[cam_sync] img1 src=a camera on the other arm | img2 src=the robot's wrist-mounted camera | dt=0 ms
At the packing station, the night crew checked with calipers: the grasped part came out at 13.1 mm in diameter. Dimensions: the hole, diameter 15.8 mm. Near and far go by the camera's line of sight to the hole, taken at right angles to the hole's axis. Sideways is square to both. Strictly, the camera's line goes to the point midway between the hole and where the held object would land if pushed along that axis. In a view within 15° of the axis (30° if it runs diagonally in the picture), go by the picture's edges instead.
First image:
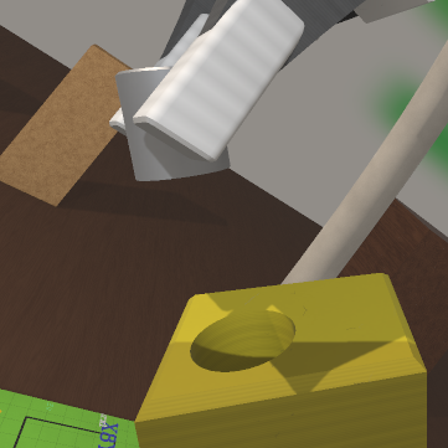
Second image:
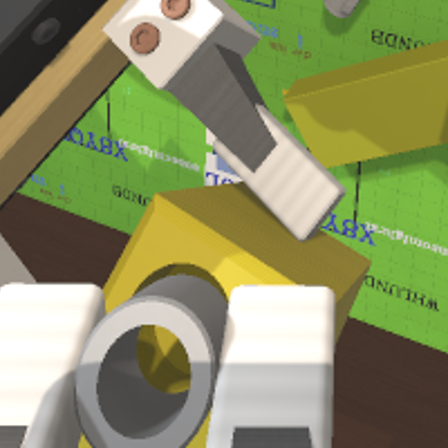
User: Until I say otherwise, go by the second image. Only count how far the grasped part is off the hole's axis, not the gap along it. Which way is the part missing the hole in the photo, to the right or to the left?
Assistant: It's missing it to the right.
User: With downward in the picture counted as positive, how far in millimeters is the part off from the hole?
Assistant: -3.1 mm
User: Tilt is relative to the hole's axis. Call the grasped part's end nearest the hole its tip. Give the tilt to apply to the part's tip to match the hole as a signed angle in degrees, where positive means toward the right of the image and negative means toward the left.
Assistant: +8°
